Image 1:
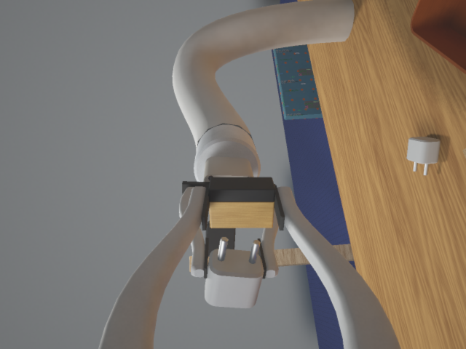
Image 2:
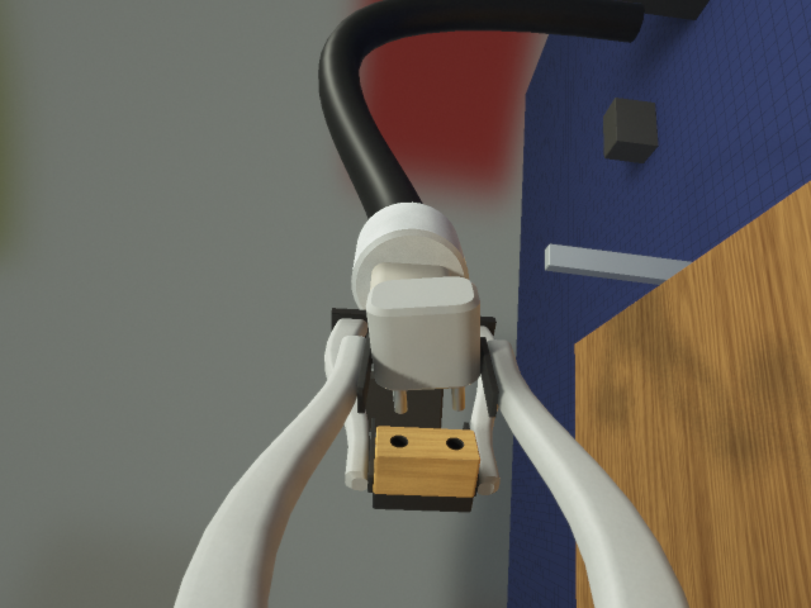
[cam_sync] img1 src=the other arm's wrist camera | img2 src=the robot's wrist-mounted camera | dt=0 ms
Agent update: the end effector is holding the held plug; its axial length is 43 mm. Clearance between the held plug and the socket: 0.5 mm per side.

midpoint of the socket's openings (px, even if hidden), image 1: [241, 220]
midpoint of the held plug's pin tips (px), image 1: [240, 240]
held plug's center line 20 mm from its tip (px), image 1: [235, 266]
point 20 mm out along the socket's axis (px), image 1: [240, 248]
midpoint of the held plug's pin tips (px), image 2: [429, 409]
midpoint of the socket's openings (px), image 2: [427, 442]
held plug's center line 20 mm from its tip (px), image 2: [426, 358]
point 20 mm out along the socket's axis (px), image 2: [433, 394]
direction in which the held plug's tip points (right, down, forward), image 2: [0.07, 0.89, 0.44]
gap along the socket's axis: 12.2 mm
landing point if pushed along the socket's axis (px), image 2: [426, 438]
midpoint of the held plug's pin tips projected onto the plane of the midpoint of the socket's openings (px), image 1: [241, 222]
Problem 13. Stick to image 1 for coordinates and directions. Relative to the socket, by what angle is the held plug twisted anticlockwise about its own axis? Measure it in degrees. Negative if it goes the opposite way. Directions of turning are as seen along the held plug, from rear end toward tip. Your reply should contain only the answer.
-3
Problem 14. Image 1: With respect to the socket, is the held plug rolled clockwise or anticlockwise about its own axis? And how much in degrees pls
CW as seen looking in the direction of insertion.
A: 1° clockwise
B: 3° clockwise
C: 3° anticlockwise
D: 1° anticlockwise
B
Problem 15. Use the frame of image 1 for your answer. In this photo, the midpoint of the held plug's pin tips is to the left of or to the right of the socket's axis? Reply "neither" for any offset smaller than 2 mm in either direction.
neither
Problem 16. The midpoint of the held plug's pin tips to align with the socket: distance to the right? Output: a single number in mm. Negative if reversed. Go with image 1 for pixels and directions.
0.1
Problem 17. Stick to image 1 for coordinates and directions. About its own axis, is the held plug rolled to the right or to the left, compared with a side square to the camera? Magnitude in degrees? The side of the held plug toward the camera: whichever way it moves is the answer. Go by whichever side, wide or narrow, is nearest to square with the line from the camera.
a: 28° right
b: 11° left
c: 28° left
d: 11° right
d
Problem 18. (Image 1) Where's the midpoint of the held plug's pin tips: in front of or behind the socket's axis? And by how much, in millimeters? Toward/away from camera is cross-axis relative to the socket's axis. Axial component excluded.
2.1 mm in front
